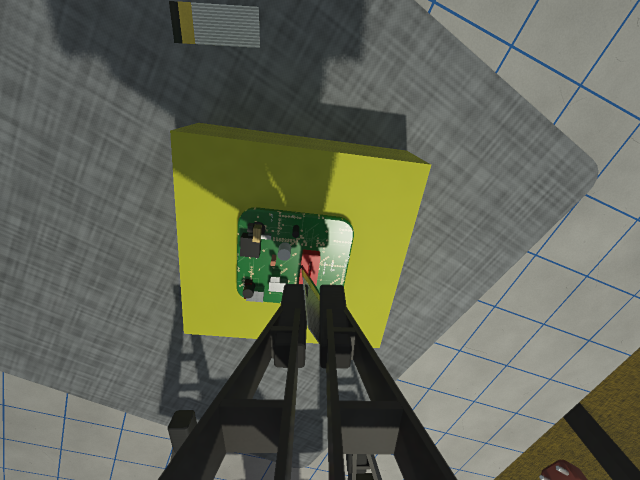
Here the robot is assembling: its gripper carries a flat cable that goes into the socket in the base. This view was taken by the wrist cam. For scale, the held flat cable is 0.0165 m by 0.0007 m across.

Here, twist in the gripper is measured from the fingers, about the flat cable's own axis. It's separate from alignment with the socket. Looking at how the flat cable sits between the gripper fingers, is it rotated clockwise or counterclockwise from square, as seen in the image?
Counterclockwise
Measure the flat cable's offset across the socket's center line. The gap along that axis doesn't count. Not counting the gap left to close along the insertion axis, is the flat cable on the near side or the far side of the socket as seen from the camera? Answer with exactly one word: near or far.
near
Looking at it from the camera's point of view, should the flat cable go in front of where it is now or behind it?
behind
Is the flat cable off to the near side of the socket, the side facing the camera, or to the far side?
near
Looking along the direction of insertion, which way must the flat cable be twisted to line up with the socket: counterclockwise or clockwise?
clockwise
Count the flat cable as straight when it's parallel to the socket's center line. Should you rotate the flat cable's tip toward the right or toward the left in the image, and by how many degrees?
Toward the right, 4°
